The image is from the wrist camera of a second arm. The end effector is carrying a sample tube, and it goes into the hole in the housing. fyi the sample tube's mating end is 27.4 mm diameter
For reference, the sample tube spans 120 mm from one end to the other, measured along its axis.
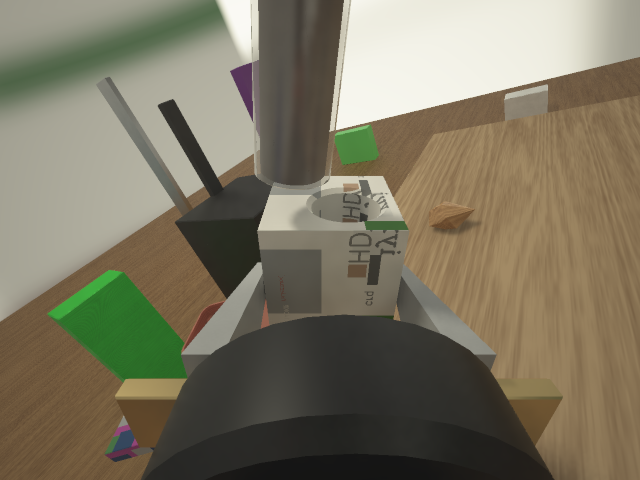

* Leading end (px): [292, 175]
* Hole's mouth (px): [346, 203]
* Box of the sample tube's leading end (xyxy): [258, 163, 325, 190]
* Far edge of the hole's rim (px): [343, 189]
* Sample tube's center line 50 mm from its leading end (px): [301, 5]
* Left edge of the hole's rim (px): [311, 203]
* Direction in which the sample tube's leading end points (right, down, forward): [-0.10, 0.83, 0.56]
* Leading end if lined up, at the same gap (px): [347, 168]
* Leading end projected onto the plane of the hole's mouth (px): [294, 211]

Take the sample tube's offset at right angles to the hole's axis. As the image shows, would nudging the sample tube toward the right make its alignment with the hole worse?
No

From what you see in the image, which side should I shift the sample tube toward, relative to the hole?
The right

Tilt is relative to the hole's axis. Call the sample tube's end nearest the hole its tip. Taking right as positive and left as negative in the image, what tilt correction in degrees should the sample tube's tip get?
5°

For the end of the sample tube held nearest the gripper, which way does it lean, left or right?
right

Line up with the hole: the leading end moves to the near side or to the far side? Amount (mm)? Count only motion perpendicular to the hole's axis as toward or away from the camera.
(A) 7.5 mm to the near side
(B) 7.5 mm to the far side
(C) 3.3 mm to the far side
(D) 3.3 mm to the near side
B
